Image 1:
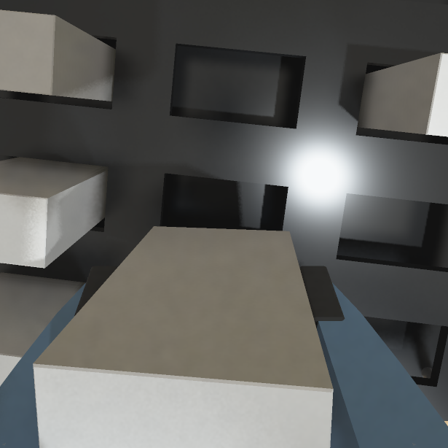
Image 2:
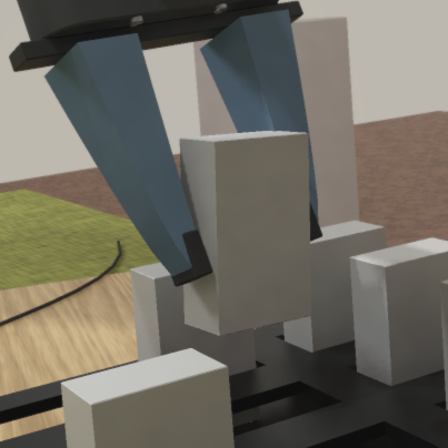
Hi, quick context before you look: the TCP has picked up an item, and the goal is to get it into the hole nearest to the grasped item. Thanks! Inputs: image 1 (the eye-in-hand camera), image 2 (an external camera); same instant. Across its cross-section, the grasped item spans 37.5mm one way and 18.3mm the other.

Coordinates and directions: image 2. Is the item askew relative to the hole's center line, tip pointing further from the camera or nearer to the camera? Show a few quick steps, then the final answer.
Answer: Tip at (248,320)
50 mm back along its center line: (245,165)
If it were straight, that would be at (237,167)
The difference has a component of 1.3 px further from the camera
At about 0.51 px/mm, that's 1.3 / 0.51 = 2.5 mm
Its back end leans asin(2.5 / 50) = 3° that way, so its tip points nearer to the camera
Answer: Nearer
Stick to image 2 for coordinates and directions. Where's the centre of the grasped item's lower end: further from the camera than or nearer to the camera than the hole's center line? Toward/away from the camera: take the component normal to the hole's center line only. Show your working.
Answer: Image 2: tip at (248,320), hole at (266,407)
Image 1: tip at (220,259), hole at (222,213)
Let g be the gap along the axis, d the offset away from image 2's camera, and s the offset to the right in image 2
s ≈ -3.6 mm
In image 2 it looks 27.3 mm out along the axis: 0.92 g + 0.38 d = 27.3
In image 1 it looks 13.0 mm out along the axis: 0.26 g + 0.79 d - 0.56 s = 13.0
Solving: g = 27.7 mm, d = 4.8 mm
Answer: Further
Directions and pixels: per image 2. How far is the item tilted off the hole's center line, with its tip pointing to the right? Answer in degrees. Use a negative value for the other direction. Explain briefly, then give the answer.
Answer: Tip at (248,320)
50 mm back along its center line: (245,165)
If it were straight, that would be at (237,167)
The difference has a component of 8.2 px to the right
At about 3.17 px/mm, that's 8.2 / 3.17 = 2.6 mm
Its back end leans asin(2.6 / 50) = 3° that way, so its tip points to the left
Answer: -3
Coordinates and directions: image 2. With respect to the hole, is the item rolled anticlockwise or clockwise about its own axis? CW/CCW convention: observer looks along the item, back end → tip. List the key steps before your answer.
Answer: Across its tip, its midline runs from (201,330) to (292,310)
Matched to the hole, that would run from (198,329) to (296,311)
So it's rolled about 6° anticlockwise
Answer: Anticlockwise
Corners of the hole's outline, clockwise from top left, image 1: (164,173), (288,186), (279,252), (158,238)
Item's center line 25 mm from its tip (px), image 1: (209,304)
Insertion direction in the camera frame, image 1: [0.05, -0.14, 0.99]
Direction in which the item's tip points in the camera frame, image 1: [0.12, -0.15, 0.98]
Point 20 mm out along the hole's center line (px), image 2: (262,347)
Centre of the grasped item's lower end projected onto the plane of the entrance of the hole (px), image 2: (254,402)
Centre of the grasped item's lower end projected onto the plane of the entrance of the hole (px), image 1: (221,230)
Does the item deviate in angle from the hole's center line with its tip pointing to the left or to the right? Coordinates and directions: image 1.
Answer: Right
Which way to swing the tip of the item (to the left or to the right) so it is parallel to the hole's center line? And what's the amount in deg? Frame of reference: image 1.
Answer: Left, 4 deg
